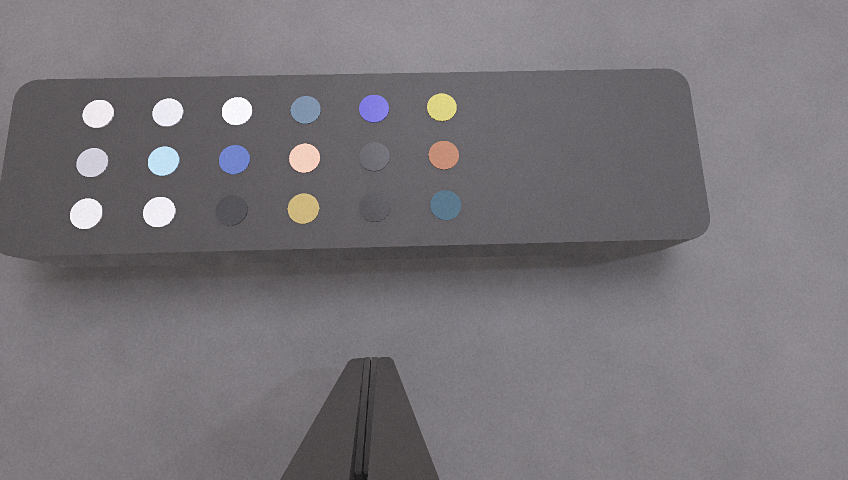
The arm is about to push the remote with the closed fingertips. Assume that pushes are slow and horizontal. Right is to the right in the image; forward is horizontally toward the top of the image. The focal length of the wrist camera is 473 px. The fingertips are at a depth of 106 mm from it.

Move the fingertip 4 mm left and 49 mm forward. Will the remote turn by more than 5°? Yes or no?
No

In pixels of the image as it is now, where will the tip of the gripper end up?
(359, 158)

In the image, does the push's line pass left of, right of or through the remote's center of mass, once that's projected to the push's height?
Through it
